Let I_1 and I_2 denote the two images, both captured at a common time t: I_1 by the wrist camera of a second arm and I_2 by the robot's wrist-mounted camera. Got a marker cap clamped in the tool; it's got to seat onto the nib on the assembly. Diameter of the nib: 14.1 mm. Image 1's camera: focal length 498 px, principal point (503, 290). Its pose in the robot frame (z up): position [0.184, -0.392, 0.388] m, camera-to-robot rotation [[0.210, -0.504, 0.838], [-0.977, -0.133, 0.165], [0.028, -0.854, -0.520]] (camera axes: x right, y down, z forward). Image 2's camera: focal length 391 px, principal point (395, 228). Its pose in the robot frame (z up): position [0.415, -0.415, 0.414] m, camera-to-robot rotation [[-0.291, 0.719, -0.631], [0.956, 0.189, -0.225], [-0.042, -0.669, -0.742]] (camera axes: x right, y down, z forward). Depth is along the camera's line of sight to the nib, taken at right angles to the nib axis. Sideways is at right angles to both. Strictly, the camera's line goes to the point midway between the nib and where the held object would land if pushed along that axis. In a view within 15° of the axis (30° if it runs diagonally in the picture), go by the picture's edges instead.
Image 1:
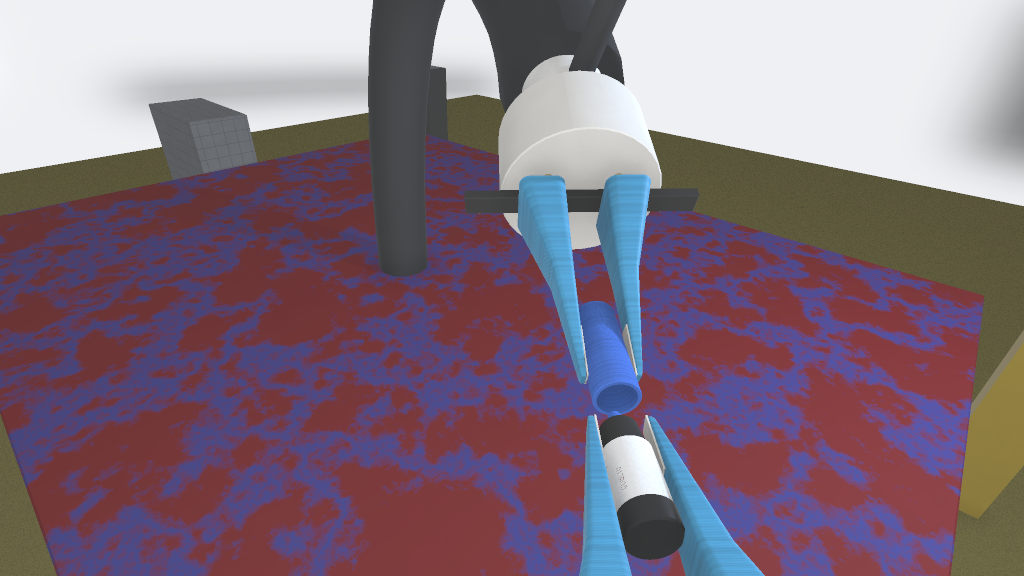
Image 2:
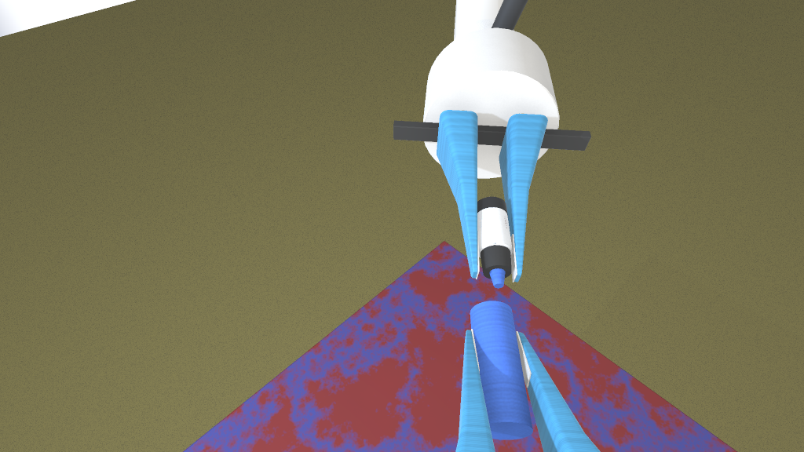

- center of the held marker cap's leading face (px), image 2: (490, 312)
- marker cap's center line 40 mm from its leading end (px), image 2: (503, 406)
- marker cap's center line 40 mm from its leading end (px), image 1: (597, 329)
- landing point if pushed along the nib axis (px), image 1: (625, 421)
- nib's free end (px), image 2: (498, 285)
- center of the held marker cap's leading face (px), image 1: (617, 399)
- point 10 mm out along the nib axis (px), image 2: (501, 306)
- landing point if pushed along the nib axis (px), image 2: (488, 288)
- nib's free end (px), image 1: (613, 415)
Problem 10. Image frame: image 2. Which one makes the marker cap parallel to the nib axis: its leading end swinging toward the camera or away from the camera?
toward
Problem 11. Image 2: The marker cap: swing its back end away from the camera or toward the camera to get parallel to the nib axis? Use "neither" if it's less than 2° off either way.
away
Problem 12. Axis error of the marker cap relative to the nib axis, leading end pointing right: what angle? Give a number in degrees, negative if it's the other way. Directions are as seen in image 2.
-2
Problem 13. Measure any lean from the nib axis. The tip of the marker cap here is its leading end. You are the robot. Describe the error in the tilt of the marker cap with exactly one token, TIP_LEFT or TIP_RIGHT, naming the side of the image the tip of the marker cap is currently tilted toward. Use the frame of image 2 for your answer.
TIP_LEFT
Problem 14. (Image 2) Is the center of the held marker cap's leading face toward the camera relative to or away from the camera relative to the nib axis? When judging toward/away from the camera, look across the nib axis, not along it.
away
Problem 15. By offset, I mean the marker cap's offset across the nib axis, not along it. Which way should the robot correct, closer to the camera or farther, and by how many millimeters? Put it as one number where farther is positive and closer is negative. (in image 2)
-1.6 mm
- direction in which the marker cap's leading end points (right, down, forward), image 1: [0.02, 0.57, -0.82]
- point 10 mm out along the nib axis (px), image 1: (607, 396)
